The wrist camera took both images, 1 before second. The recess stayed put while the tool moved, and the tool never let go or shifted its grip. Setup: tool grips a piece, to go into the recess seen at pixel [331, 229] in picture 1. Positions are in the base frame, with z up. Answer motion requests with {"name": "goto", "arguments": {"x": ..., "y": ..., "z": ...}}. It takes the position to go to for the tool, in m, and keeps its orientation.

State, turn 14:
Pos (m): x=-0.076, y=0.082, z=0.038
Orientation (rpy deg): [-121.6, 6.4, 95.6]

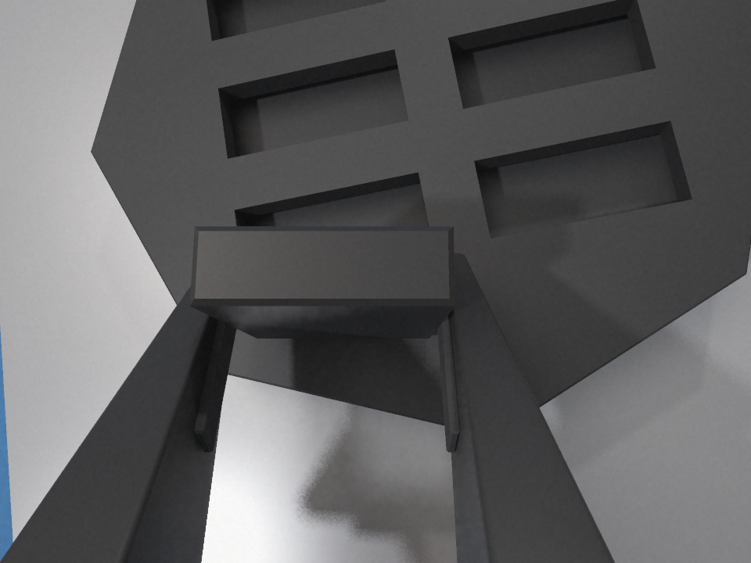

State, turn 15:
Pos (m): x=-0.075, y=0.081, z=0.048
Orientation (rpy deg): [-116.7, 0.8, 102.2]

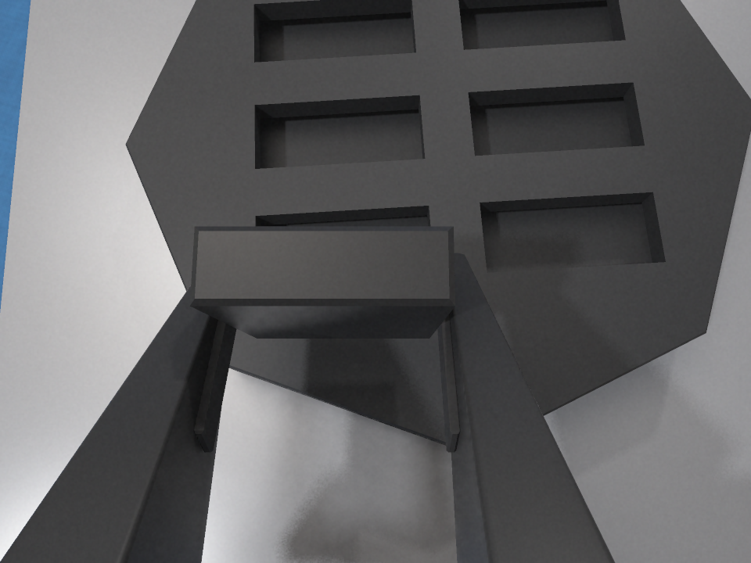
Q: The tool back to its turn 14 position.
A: {"name": "goto", "arguments": {"x": -0.076, "y": 0.082, "z": 0.038}}
